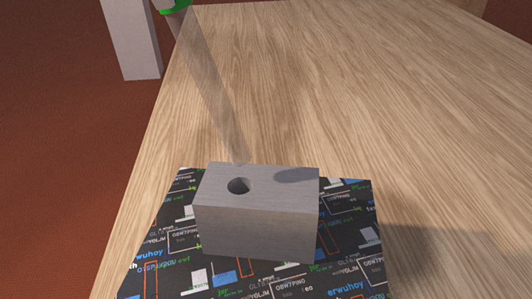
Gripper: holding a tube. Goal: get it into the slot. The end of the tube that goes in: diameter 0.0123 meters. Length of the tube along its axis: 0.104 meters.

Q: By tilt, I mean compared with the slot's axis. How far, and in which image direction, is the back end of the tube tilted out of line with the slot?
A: 14° to the left
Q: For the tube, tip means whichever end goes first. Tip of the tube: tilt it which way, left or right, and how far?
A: 14° to the left
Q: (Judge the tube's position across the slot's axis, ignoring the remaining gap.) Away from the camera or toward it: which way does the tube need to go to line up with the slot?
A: toward
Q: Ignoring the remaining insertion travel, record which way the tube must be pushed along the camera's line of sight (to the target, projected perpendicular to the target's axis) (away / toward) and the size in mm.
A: Toward, 2 mm
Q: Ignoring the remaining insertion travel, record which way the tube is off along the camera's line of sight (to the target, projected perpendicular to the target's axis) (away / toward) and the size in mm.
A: Away, 2 mm
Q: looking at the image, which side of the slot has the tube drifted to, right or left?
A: right
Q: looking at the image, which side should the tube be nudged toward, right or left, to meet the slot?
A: left
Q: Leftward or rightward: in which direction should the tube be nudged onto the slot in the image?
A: Leftward
